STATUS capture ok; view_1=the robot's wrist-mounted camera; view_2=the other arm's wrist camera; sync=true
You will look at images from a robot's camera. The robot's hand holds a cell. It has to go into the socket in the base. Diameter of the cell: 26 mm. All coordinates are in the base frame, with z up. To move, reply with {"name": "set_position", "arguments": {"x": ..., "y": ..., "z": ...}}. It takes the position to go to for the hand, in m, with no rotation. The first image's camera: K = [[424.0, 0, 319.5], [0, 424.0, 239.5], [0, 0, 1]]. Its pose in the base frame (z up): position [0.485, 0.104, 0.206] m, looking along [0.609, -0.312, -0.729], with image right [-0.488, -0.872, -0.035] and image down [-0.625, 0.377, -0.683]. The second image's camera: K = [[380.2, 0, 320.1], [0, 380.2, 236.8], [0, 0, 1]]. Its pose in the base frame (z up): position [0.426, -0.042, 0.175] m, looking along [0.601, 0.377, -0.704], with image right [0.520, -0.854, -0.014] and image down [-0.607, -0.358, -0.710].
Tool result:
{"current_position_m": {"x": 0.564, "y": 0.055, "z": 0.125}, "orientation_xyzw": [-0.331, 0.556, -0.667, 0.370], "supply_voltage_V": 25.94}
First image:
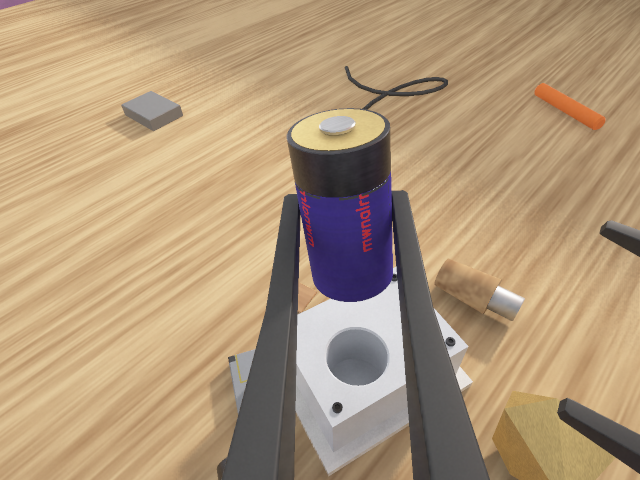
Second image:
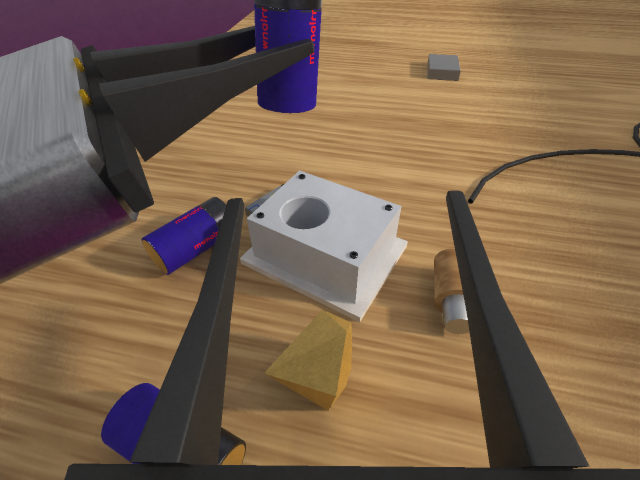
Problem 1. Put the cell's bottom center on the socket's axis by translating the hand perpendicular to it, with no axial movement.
{"name": "set_position", "arguments": {"x": 0.566, "y": 0.050, "z": 0.125}}

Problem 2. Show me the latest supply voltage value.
25.94 V
